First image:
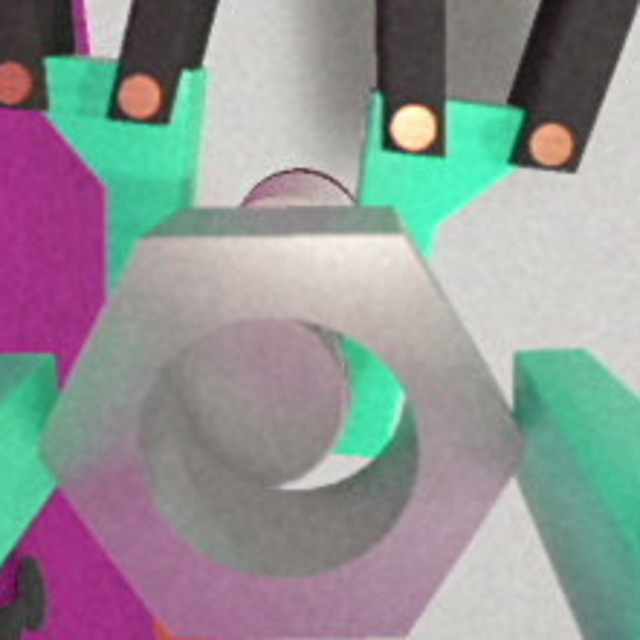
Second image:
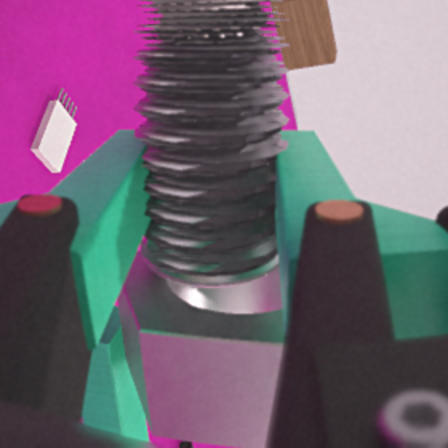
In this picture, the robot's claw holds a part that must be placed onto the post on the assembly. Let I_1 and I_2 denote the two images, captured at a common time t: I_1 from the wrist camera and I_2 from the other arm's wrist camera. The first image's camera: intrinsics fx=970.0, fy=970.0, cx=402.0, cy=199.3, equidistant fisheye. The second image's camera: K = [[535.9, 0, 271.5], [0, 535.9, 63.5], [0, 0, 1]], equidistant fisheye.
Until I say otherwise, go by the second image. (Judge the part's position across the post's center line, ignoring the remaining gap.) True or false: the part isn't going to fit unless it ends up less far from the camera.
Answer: False
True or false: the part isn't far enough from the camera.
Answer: True
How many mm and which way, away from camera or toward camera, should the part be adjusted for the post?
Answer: 3.2 mm away from the camera.
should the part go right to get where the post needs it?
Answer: no
